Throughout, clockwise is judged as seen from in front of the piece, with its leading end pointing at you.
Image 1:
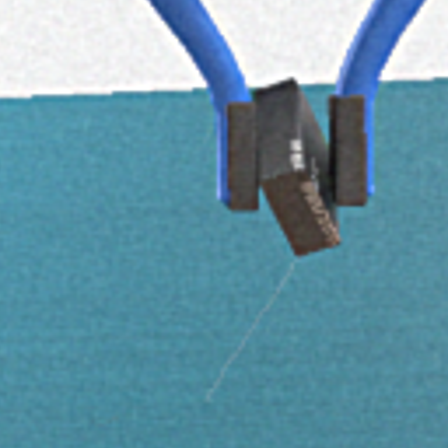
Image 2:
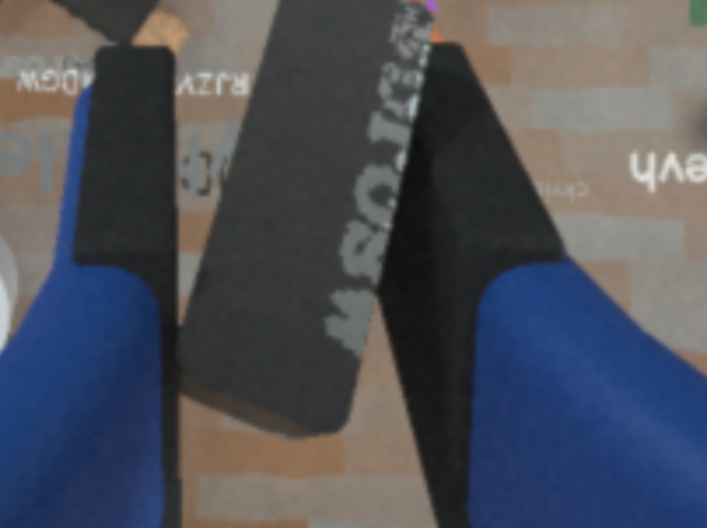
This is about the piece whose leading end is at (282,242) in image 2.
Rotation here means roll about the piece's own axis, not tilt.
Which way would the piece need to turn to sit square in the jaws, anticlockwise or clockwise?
Clockwise
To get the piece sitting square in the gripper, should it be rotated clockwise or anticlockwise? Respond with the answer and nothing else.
Clockwise
